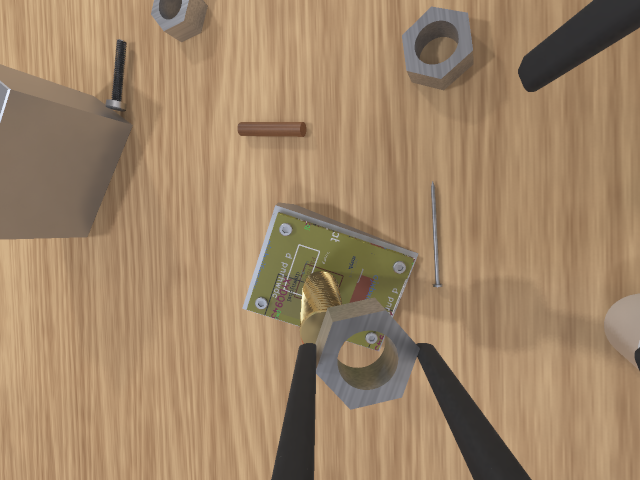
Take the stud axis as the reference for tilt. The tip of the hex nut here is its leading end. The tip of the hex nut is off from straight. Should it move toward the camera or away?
toward

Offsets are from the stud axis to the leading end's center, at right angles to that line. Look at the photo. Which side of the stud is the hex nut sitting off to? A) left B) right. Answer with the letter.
B

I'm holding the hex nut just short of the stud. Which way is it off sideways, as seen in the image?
Right.

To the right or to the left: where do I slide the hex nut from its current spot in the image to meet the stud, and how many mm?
To the left, 10.5 mm

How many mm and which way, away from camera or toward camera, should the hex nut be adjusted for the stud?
2.8 mm toward the camera.

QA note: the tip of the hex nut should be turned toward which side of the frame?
Right

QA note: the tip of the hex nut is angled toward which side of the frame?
Left
